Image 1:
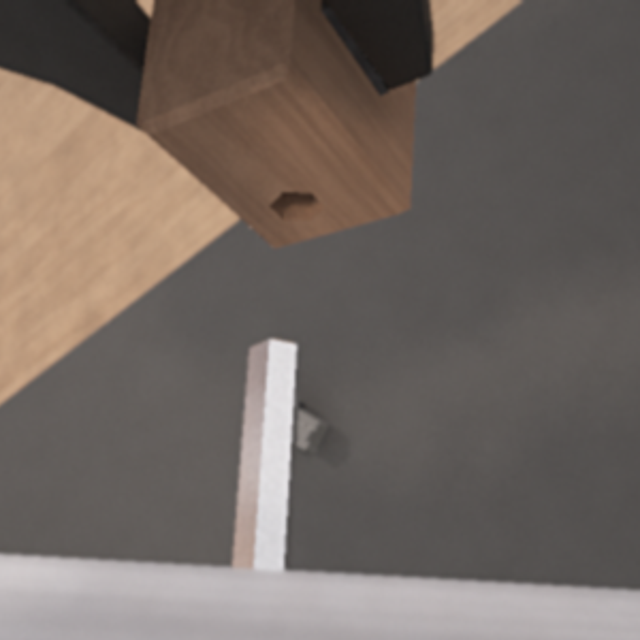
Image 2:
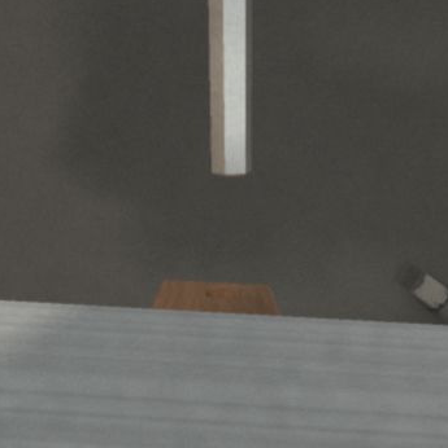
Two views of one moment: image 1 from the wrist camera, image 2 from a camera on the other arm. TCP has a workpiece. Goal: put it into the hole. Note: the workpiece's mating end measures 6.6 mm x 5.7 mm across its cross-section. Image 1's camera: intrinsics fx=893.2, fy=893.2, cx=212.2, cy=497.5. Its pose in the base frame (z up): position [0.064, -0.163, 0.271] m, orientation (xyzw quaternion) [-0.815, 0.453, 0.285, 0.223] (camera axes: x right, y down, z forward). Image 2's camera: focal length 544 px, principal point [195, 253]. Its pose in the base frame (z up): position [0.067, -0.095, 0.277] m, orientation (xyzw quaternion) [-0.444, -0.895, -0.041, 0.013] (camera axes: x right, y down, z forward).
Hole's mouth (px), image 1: [297, 206]
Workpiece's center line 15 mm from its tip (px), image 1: [268, 464]
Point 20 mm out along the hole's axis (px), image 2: [230, 179]
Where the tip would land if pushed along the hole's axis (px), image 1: [288, 199]
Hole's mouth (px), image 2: [224, 293]
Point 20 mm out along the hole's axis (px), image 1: [285, 349]
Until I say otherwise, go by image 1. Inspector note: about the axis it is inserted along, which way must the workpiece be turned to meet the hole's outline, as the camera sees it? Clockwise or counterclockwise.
counterclockwise
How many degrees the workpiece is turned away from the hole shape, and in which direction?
19.3° clockwise
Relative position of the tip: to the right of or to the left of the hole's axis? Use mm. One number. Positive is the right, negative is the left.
-1.2
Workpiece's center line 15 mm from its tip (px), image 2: [230, 78]
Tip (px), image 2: [231, 174]
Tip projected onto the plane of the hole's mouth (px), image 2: [224, 297]
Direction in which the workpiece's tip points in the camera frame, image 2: [0.03, 0.96, 0.27]
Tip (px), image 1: [275, 350]
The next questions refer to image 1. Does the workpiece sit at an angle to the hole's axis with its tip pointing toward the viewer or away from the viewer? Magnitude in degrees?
5.6° away
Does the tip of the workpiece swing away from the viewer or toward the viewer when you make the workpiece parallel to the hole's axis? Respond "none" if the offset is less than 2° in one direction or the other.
Toward
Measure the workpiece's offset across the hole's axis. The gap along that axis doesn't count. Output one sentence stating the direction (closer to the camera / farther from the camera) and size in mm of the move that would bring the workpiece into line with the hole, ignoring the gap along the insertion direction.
Move it 1.6 mm farther from the camera.
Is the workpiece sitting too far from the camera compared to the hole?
No
